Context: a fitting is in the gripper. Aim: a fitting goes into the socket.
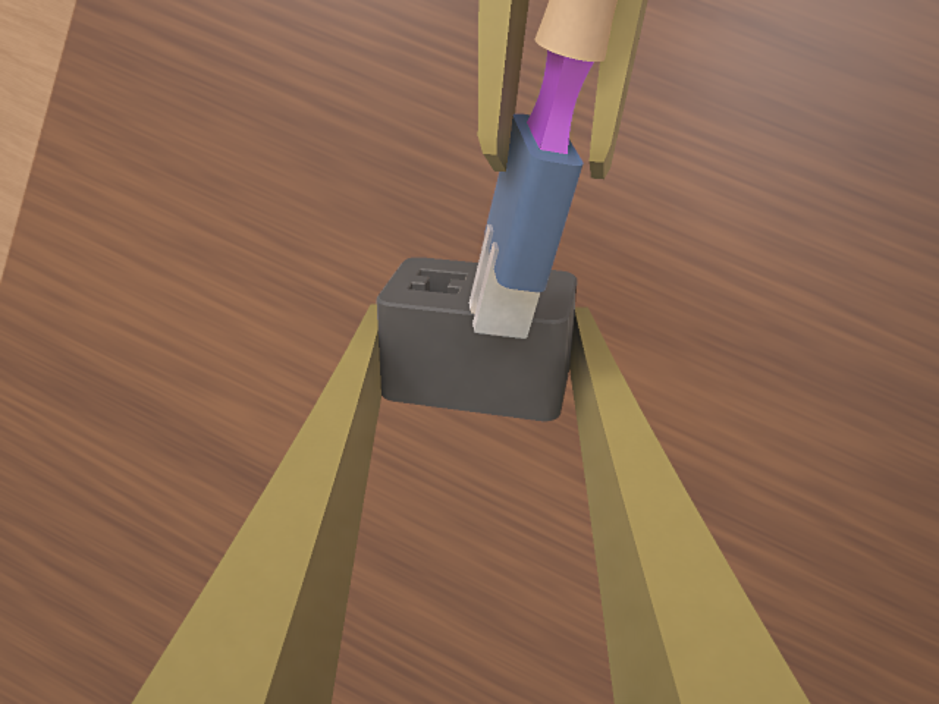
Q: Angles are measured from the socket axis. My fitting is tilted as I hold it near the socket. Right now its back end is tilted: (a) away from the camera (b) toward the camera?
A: b
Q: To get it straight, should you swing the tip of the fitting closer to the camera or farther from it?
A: closer
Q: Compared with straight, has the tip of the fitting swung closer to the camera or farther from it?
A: farther
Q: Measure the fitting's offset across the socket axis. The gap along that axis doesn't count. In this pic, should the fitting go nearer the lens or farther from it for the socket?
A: Farther
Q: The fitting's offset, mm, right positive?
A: 9.3 mm
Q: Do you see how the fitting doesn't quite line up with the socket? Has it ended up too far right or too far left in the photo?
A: It's ended up too far right.
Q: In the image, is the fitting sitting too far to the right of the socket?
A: Yes
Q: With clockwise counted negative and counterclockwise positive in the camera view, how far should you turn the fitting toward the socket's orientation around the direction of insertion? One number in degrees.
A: -18°
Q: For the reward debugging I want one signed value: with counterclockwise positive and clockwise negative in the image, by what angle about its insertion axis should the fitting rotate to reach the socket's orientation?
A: -18°
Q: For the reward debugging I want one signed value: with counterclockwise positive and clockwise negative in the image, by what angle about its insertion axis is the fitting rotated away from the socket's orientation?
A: 18°
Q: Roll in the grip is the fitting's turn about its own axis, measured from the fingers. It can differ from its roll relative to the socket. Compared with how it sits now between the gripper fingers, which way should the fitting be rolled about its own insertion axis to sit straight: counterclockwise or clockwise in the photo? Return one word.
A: clockwise
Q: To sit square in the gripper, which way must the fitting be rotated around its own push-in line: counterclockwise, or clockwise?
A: It must be rotated clockwise, by 18 degrees.
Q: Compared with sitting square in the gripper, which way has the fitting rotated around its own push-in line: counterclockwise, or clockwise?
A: It has rotated counterclockwise, by 18 degrees.
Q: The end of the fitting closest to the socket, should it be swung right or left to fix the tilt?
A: It should be swung right.
